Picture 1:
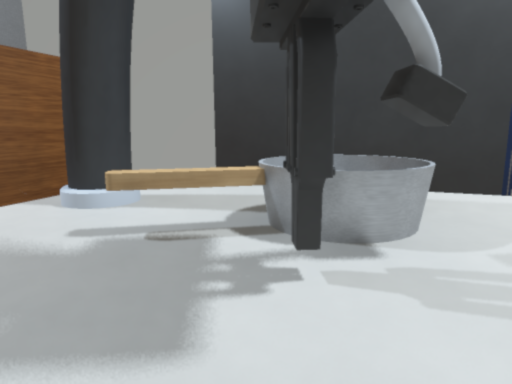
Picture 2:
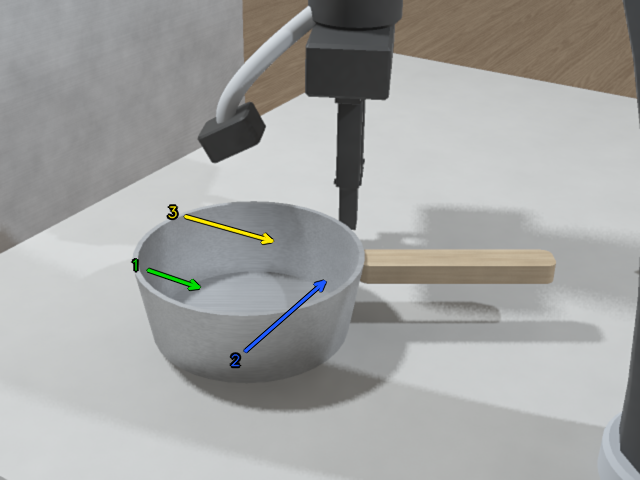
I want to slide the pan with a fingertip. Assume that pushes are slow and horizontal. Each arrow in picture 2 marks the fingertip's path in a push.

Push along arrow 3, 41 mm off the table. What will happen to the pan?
It slides, and turns clockwise by about 25° (seen from above).
